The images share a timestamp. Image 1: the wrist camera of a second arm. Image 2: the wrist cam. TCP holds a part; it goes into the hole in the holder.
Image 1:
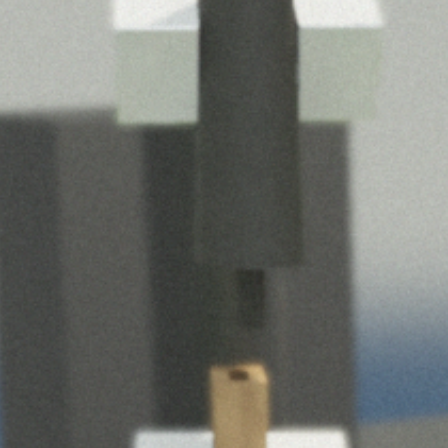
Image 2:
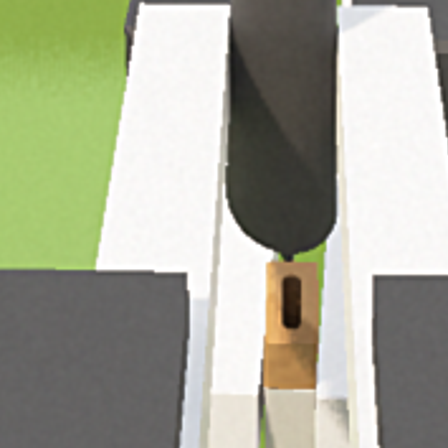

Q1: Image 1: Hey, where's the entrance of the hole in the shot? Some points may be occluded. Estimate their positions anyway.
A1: (238, 374)

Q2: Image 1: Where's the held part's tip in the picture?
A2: (250, 326)

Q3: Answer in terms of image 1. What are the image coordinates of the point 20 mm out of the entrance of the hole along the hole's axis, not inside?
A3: (236, 160)

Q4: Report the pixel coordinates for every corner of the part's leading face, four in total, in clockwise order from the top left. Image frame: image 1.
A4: (234, 323), (245, 322), (267, 330), (256, 331)

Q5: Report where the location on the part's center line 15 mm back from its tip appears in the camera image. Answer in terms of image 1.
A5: (248, 162)

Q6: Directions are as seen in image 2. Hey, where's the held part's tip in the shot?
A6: (280, 241)

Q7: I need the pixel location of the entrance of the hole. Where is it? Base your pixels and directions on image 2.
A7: (291, 301)

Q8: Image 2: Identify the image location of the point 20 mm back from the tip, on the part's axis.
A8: (282, 91)

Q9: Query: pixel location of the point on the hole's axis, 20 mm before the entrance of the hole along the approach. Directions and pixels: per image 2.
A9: (293, 157)

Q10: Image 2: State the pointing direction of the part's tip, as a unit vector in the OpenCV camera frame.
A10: [0.01, 0.74, 0.68]

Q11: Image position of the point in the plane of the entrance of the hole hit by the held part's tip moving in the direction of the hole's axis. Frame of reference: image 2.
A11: (280, 275)

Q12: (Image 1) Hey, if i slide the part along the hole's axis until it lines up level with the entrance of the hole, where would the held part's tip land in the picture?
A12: (251, 380)

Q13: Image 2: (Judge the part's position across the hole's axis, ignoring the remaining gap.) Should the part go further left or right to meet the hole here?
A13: right

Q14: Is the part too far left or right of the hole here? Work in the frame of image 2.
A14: left

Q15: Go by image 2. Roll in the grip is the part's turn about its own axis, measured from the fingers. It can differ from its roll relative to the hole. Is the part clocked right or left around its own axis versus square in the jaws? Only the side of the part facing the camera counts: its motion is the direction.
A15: Right

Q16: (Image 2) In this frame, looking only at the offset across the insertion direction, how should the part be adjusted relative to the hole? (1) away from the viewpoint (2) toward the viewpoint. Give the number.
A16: 2

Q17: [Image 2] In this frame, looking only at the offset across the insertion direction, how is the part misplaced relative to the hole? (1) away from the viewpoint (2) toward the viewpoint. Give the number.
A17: 1

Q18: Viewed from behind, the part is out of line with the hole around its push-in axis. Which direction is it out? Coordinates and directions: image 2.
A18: Counterclockwise

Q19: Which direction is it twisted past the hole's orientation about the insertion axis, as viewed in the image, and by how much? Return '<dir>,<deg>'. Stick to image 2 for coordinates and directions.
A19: counterclockwise,20
